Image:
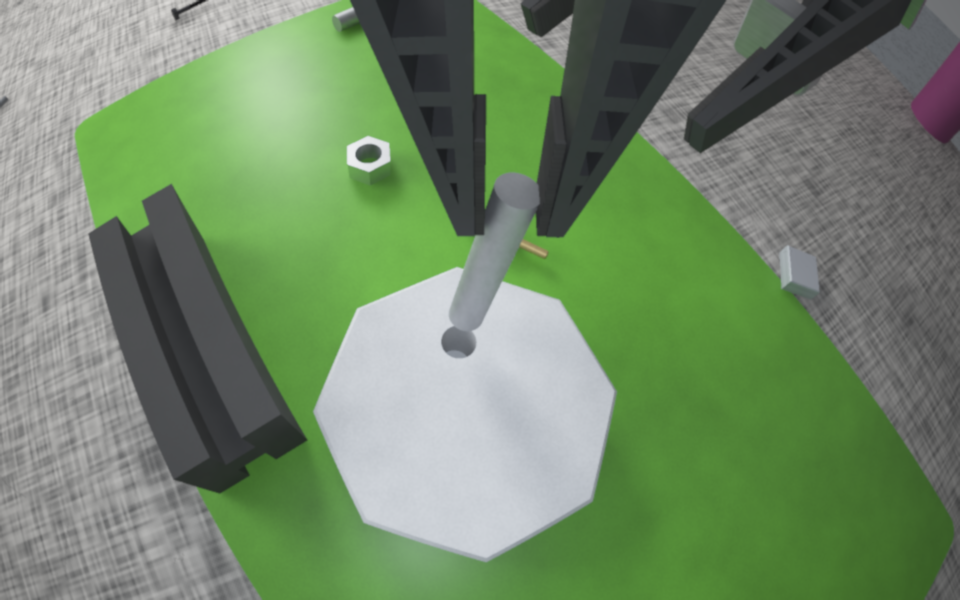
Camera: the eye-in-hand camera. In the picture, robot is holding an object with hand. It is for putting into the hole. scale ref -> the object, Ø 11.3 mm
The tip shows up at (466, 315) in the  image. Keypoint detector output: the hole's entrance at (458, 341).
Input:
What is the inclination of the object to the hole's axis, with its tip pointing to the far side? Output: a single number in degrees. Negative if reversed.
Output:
-6

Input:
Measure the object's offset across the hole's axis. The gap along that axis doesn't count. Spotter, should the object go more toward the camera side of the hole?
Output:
Yes
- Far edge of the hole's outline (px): (462, 325)
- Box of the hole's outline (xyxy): [441, 325, 476, 358]
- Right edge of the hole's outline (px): (476, 345)
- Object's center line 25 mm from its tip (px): (484, 271)
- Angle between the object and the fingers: 16°
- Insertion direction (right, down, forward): [-0.11, 0.44, 0.89]
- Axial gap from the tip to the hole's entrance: 10.7 mm
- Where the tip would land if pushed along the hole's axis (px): (463, 328)
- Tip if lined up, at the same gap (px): (461, 329)
